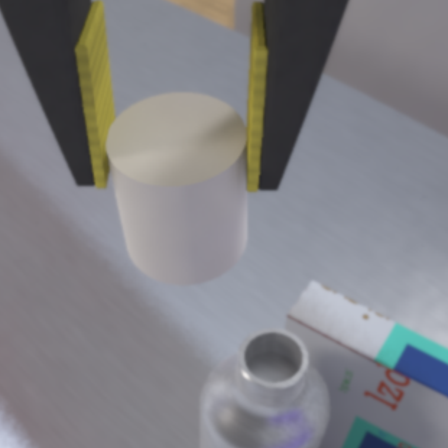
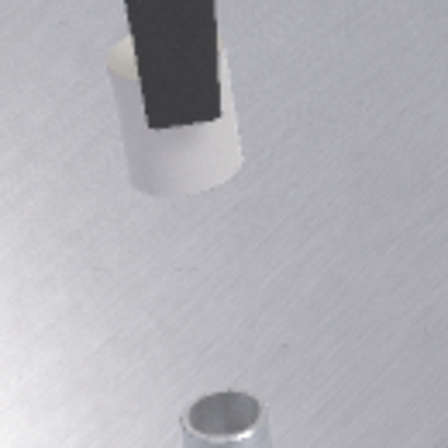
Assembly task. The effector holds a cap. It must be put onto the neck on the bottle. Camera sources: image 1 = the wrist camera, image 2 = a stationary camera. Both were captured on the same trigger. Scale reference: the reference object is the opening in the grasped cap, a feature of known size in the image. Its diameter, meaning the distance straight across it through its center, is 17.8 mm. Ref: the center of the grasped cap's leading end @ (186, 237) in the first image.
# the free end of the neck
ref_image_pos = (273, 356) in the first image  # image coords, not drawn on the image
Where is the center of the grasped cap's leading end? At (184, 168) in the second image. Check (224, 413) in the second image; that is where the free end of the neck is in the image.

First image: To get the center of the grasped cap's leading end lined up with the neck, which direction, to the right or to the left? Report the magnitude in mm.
Right, 19 mm
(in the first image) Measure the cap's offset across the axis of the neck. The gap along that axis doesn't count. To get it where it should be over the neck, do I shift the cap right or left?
right
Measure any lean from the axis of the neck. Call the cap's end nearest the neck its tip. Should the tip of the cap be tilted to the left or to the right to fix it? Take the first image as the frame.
The tip should be tilted to the left.
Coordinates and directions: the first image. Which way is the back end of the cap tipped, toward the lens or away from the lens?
Toward the lens
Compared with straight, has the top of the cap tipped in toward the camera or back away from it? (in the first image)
It has tipped 2 degrees in toward the camera.
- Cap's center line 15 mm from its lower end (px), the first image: (180, 177)
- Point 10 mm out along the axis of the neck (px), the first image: (277, 333)
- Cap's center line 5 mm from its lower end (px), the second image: (180, 144)
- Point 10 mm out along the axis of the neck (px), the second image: (218, 369)
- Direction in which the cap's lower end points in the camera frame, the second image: [0.11, 0.90, 0.42]
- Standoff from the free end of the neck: 42 mm
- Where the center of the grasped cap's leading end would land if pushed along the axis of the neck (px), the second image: (208, 355)
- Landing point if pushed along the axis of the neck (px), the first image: (190, 357)
